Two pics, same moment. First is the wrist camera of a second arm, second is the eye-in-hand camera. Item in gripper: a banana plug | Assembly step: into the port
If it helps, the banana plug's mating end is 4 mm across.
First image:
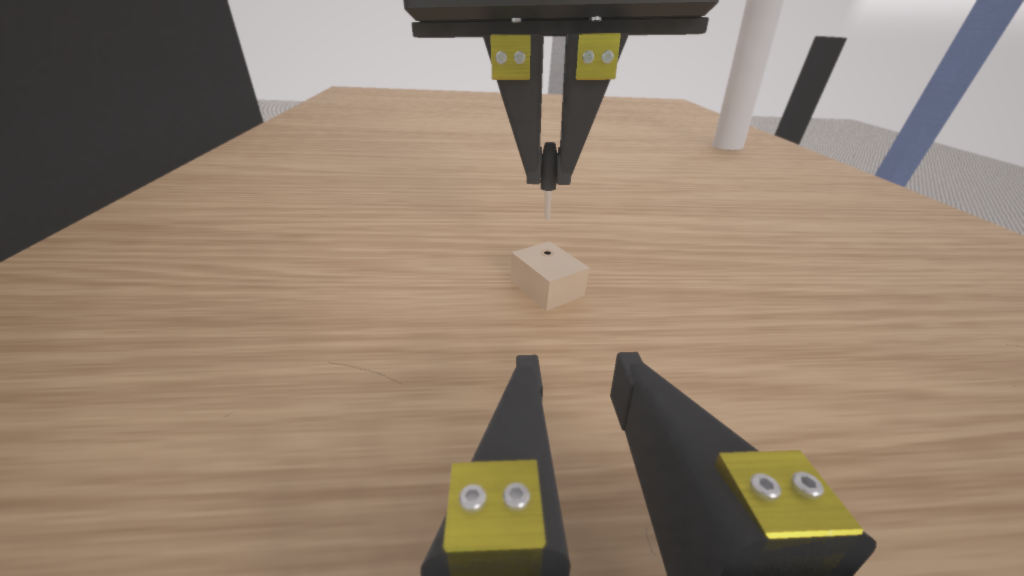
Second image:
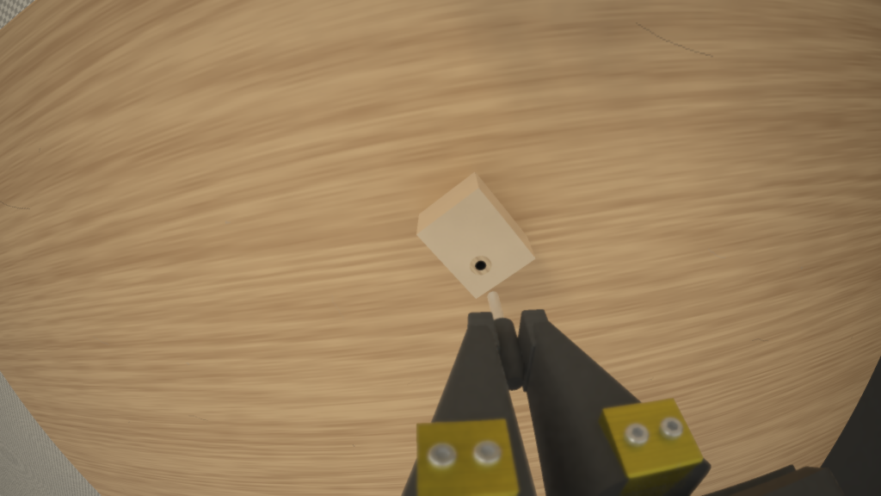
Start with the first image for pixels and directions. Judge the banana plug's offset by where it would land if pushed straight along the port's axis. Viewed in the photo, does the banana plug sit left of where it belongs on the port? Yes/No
Yes
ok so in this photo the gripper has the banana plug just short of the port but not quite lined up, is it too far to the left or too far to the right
too far to the left
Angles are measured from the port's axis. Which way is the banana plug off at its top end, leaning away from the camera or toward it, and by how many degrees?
Away from the camera, 4°
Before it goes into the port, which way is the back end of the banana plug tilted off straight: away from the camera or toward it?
The back end is tilted 4° away from the camera.
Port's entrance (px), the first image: (547, 253)
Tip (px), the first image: (546, 218)
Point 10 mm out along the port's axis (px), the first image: (549, 238)
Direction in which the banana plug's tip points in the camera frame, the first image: [0.01, 0.85, 0.52]
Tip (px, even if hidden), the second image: (492, 295)
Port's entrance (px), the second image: (480, 265)
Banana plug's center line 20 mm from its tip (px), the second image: (501, 332)
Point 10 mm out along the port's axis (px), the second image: (482, 278)
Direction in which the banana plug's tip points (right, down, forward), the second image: [-0.04, -0.51, 0.86]
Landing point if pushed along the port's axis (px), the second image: (487, 263)
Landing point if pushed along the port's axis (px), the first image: (543, 253)
